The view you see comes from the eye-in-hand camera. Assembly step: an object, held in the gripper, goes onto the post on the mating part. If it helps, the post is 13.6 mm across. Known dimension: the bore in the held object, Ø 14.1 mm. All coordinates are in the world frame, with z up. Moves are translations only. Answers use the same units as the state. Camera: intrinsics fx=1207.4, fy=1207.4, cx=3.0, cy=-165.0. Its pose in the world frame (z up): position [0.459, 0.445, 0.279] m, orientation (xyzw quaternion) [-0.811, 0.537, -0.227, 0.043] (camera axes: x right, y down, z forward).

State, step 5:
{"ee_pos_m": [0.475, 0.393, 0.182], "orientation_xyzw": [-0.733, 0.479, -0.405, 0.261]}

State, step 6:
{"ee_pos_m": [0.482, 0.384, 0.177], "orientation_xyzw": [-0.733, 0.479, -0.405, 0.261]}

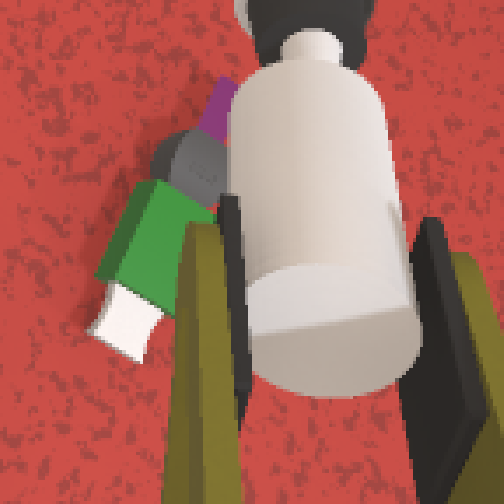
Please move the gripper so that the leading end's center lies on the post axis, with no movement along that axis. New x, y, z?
[0.482, 0.382, 0.177]
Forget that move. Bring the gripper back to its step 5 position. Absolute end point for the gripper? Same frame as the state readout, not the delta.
[0.475, 0.393, 0.182]
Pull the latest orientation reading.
[-0.733, 0.479, -0.405, 0.261]
